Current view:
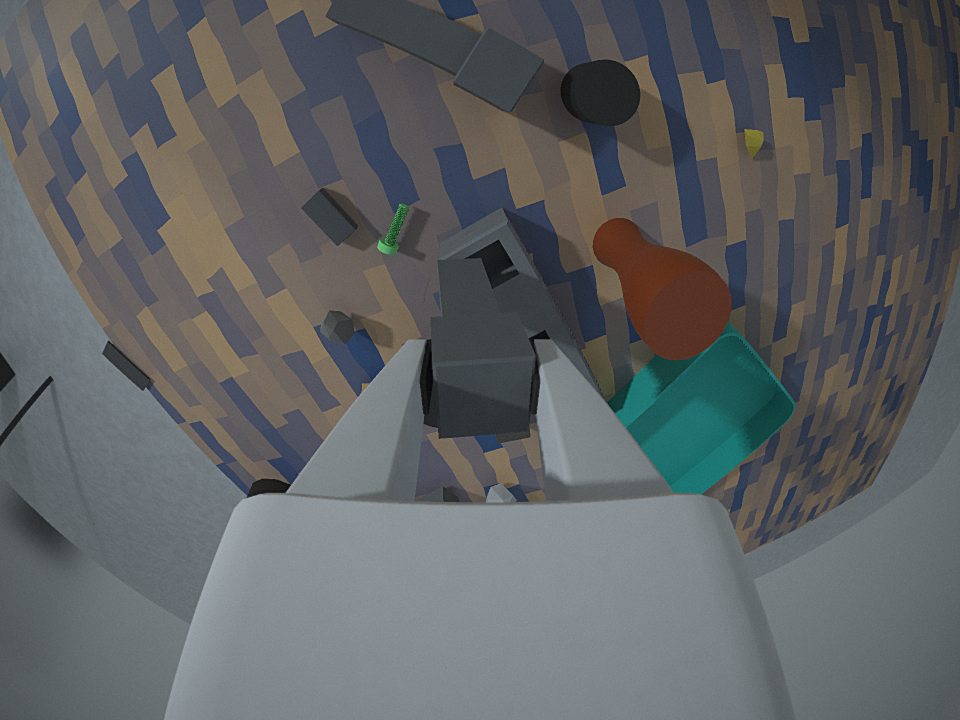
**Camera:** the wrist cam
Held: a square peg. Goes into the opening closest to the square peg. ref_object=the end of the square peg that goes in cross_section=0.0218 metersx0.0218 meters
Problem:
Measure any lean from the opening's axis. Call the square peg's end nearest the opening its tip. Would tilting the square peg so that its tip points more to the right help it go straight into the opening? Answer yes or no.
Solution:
yes
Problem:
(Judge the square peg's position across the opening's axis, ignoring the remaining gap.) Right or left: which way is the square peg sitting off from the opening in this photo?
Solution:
left
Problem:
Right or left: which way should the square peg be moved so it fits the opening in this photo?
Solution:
right
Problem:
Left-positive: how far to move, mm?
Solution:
-16.6 mm
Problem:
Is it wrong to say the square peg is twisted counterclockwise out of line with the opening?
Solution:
Yes
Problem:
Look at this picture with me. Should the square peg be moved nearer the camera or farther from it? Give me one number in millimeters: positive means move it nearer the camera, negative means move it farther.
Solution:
+0.9 mm
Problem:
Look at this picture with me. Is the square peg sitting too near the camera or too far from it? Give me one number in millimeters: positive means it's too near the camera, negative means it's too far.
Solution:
-0.9 mm
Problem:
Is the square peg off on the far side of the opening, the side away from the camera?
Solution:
Yes
